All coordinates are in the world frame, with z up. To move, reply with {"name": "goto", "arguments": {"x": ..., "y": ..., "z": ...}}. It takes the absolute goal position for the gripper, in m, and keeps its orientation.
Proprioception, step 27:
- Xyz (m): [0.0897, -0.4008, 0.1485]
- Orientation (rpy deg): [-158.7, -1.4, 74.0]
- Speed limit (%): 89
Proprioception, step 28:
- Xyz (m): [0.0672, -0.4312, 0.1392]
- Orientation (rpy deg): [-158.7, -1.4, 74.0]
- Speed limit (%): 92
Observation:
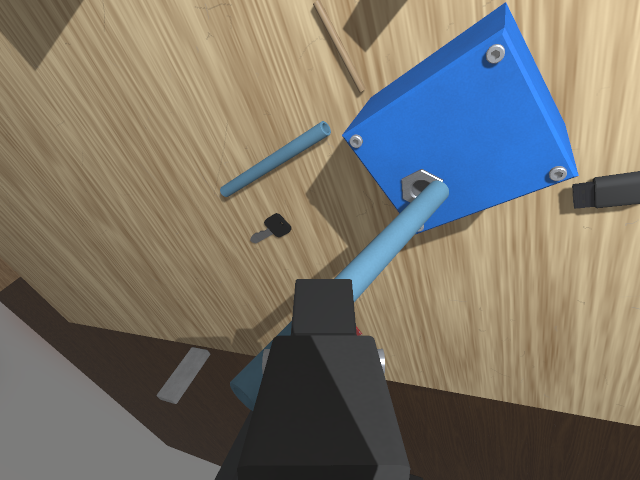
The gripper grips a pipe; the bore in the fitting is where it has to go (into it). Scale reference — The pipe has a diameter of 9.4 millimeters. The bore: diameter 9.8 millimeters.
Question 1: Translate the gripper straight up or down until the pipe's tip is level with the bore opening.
{"name": "goto", "arguments": {"x": 0.0672, "y": -0.4312, "z": 0.1280}}
